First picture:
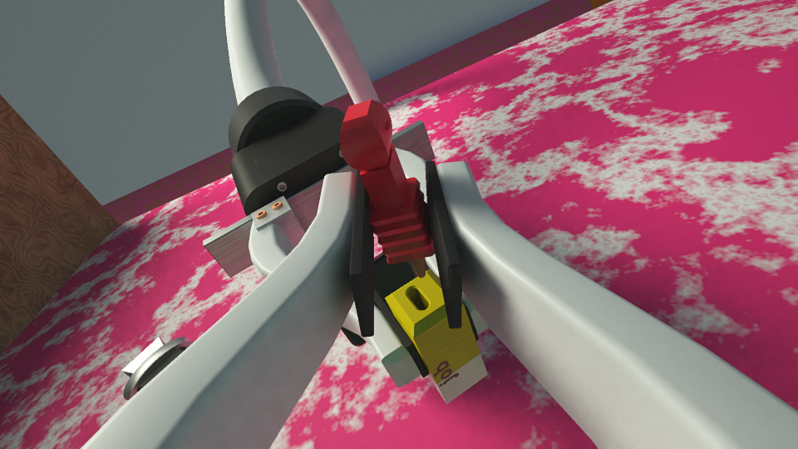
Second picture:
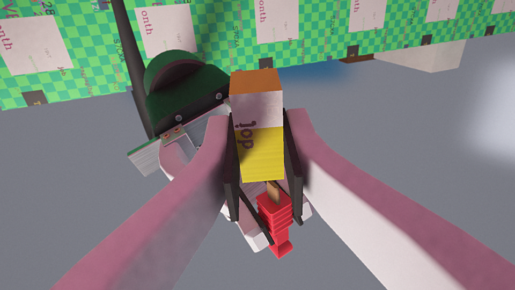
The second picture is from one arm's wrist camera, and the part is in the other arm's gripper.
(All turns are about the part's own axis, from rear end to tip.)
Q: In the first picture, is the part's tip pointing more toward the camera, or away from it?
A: away
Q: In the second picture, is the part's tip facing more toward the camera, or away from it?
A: toward
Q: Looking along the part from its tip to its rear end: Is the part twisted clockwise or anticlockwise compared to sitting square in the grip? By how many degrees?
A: 7 degrees anticlockwise
